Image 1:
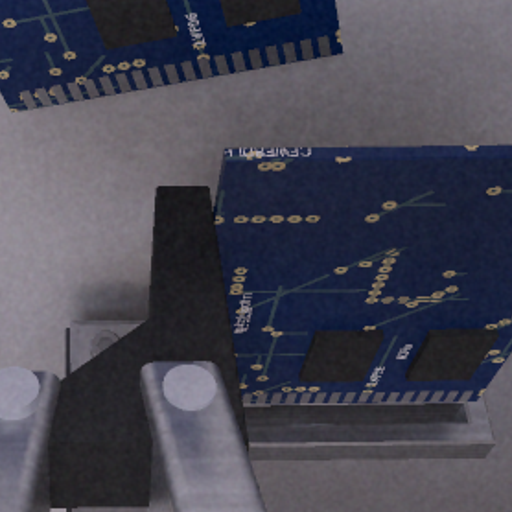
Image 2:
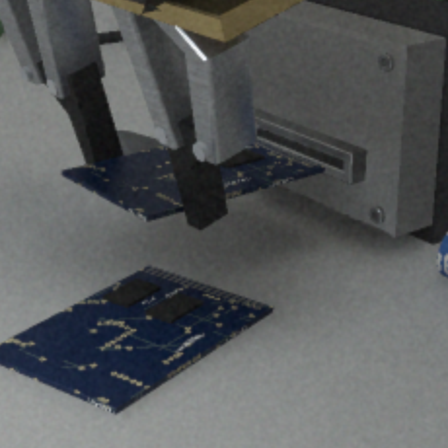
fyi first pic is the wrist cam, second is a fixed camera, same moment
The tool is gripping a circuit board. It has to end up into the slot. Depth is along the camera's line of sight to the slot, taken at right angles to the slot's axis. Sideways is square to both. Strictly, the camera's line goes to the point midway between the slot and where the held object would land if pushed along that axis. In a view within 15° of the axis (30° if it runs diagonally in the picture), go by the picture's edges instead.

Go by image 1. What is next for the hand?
It's lined up and straight, so push it straight in.
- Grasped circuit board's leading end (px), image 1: [328, 398]
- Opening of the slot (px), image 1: [320, 413]
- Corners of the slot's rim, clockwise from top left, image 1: [173, 405], [464, 402], [468, 421], [174, 424]
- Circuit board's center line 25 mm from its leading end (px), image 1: [363, 318]
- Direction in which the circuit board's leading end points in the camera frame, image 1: [0.01, 0.60, 0.80]
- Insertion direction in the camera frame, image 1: [0.01, 0.60, 0.80]
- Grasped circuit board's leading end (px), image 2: [277, 149]
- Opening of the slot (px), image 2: [293, 146]
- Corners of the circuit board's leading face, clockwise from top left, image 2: [234, 129], [325, 166], [324, 171], [234, 134]
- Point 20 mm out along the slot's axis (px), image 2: [241, 160]
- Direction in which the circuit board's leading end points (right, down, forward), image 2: [0.77, -0.19, 0.61]
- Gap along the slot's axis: 6.2 mm
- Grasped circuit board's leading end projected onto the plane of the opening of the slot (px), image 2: [293, 145]
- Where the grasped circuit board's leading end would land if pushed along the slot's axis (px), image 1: [320, 415]

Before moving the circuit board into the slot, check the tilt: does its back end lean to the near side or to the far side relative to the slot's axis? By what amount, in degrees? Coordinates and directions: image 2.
0°

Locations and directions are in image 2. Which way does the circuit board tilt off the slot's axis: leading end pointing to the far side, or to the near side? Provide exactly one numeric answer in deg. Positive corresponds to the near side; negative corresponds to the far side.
0
